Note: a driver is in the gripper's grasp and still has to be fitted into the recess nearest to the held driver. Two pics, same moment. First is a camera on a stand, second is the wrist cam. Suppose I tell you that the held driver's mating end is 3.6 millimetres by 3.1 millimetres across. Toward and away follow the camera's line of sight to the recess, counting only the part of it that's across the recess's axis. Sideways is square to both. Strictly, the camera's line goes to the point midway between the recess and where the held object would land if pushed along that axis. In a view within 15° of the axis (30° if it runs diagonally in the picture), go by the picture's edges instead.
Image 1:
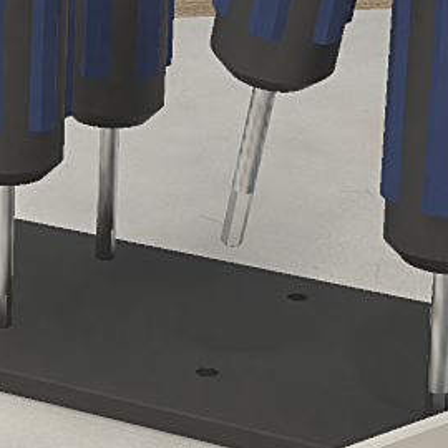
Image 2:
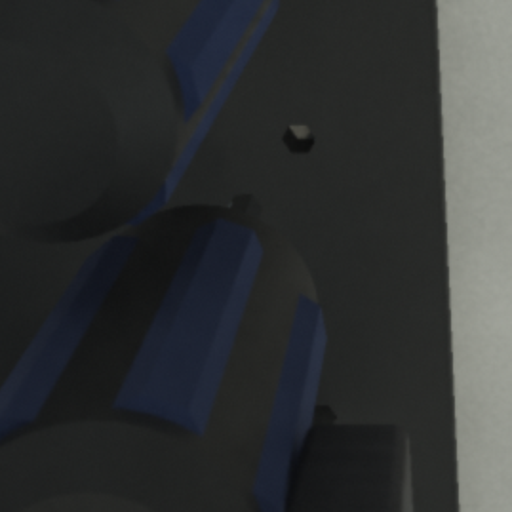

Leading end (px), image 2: (244, 208)
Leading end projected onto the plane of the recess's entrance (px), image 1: (224, 373)
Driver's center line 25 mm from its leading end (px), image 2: (214, 284)
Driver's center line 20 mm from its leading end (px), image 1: (255, 131)
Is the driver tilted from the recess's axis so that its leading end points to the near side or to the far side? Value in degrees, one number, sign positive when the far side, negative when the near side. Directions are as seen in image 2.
+14
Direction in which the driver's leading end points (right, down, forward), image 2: [-0.10, -0.19, 0.98]
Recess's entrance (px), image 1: (207, 372)
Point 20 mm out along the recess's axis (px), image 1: (213, 252)
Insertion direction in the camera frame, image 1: [-0.03, 0.98, 0.21]
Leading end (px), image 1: (231, 242)
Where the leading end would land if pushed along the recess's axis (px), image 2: (288, 119)
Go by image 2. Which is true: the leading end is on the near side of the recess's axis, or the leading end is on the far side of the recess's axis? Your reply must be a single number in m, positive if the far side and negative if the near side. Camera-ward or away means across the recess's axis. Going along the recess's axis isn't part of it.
-0.002
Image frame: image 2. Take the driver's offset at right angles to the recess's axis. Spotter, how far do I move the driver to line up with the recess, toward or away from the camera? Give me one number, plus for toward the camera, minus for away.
-2 mm
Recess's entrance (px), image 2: (298, 139)
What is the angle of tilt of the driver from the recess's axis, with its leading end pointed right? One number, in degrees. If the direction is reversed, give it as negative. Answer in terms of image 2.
-1
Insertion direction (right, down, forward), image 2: [0.03, -0.39, 0.92]
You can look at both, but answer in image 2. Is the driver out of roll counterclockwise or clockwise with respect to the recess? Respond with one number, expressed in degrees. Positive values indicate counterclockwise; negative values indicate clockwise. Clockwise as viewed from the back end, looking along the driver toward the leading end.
0
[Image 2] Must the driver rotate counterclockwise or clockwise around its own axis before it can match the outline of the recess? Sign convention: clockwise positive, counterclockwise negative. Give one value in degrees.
0
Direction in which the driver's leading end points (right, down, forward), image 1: [-0.16, 0.90, 0.41]
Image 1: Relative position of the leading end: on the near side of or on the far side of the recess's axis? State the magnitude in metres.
0.000 m
